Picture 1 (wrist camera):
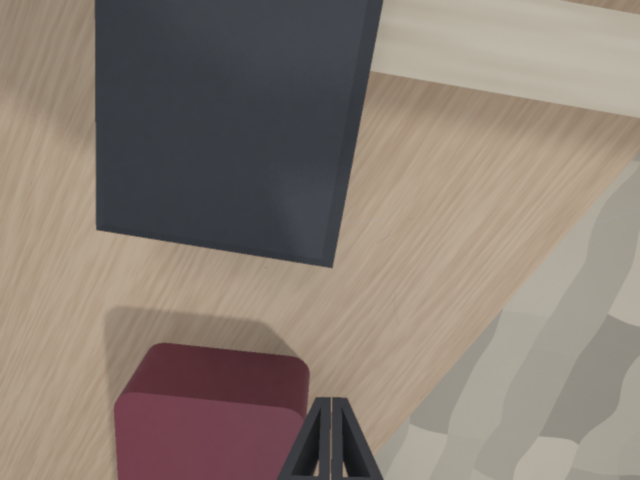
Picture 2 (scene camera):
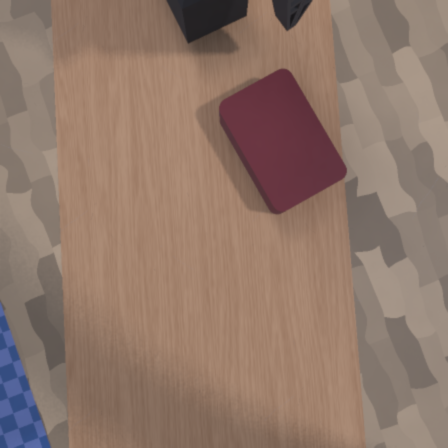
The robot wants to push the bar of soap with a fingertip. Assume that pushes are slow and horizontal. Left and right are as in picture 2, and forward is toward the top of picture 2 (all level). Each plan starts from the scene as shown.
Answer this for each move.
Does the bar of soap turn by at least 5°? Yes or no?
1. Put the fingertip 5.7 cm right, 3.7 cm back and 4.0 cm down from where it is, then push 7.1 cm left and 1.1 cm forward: Yes
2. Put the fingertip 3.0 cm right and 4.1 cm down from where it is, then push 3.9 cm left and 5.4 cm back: Yes
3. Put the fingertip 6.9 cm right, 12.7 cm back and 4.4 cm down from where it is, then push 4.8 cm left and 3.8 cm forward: No
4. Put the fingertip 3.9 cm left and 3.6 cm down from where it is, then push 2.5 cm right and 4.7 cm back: No
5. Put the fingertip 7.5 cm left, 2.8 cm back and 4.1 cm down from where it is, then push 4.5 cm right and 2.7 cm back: No
